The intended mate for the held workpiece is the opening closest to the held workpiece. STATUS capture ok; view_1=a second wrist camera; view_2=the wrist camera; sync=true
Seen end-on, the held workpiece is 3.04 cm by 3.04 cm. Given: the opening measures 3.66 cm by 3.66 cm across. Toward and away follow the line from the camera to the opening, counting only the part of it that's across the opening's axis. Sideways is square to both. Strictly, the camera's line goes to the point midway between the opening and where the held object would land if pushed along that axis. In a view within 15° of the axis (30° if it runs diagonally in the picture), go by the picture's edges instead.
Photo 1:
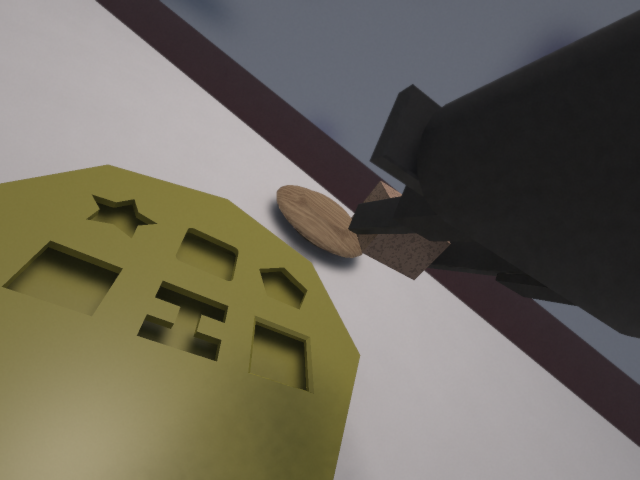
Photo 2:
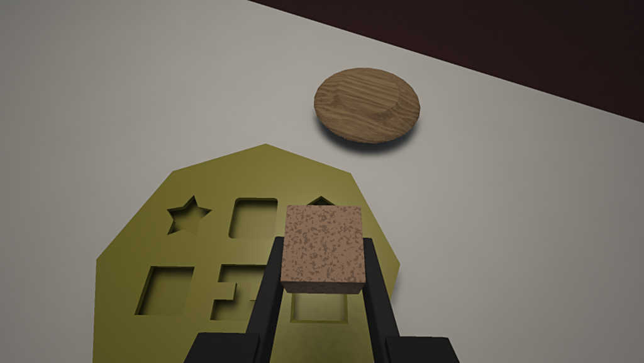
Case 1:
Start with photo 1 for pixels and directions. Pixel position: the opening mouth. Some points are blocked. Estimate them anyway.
[282, 352]

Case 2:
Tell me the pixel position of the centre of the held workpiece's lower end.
[381, 247]

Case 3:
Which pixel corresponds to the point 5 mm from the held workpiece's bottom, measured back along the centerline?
[387, 240]

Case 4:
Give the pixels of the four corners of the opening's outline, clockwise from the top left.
[257, 318], [307, 338], [310, 389], [251, 370]

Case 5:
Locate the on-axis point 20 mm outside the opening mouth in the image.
[301, 332]

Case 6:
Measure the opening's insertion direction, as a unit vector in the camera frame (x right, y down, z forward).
[-0.55, 0.72, 0.42]

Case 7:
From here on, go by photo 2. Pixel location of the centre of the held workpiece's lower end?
[323, 258]

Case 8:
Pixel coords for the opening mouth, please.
[319, 292]

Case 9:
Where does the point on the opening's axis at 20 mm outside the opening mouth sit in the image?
[319, 286]

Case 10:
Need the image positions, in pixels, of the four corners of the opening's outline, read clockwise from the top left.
[296, 266], [343, 267], [345, 320], [292, 319]

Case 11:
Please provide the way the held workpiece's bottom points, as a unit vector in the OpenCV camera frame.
[0.01, 0.52, 0.85]

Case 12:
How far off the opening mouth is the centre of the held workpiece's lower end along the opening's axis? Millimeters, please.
88 mm

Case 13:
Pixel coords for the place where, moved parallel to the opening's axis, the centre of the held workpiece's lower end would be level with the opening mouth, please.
[322, 293]

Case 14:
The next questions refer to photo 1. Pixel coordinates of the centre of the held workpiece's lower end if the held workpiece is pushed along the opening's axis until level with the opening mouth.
[286, 355]

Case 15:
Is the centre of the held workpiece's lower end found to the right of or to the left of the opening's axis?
Right

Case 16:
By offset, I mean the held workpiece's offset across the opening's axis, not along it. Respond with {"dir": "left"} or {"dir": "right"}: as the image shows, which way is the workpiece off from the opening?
{"dir": "right"}

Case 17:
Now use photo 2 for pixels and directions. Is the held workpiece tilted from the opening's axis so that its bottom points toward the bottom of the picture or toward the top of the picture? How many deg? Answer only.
0°
